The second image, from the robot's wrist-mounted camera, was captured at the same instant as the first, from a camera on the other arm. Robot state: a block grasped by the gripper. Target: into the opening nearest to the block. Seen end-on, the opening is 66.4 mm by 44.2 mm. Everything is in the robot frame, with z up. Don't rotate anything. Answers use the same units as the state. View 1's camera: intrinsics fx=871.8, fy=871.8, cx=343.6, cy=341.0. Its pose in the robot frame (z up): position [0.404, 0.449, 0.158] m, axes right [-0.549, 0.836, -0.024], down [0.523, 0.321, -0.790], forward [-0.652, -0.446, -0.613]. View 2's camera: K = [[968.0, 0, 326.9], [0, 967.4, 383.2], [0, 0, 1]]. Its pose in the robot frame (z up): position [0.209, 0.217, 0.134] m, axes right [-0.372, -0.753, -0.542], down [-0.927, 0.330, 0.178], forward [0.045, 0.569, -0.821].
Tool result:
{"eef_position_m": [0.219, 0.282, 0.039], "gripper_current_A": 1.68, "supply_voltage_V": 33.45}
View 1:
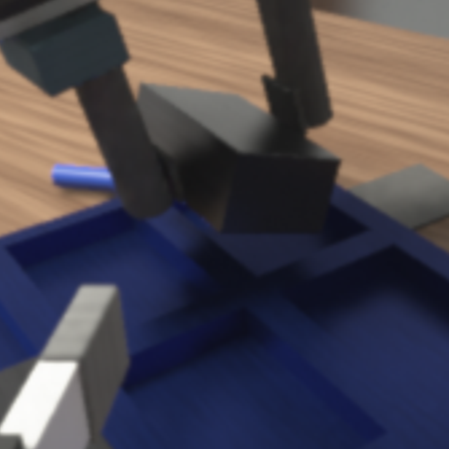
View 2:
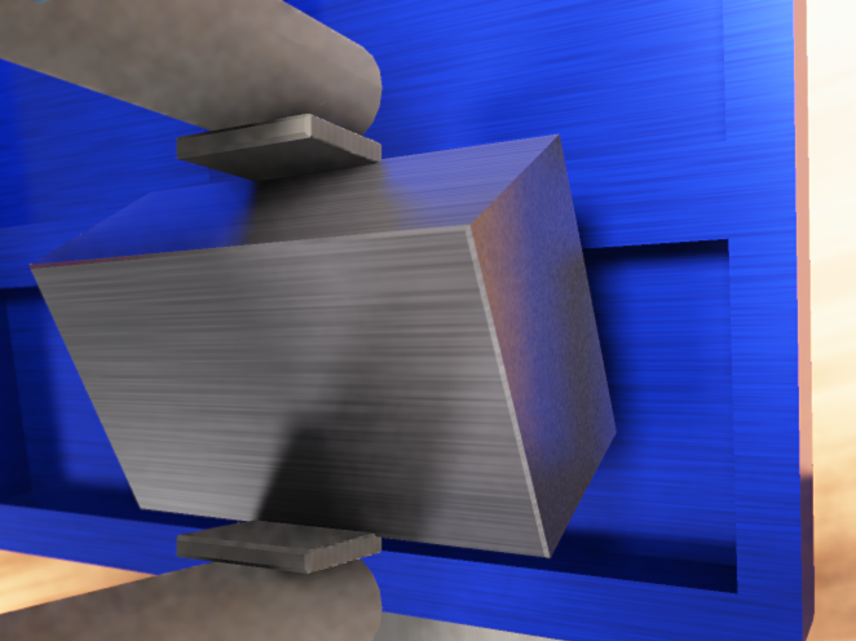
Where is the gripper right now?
[0.219, 0.282, 0.039]
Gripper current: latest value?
1.68 A
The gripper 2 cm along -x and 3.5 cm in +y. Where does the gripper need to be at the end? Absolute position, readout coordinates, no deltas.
[0.199, 0.317, 0.039]
